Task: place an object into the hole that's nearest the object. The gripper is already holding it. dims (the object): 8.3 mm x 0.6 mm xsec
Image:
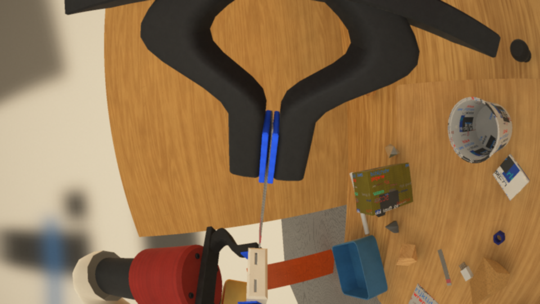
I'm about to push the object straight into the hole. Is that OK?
Yes. It's lined up and straight, so slide it straight in.

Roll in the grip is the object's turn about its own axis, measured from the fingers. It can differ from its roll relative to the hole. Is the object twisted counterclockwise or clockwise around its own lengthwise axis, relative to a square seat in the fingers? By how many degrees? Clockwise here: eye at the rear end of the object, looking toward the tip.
counterclockwise, 4°
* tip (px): (259, 238)
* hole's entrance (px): (255, 285)
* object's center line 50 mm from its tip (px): (270, 140)
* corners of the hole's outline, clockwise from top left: (254, 279), (256, 279), (256, 292), (254, 292)
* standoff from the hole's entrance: 69.0 mm
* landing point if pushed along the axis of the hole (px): (255, 285)
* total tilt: 0°
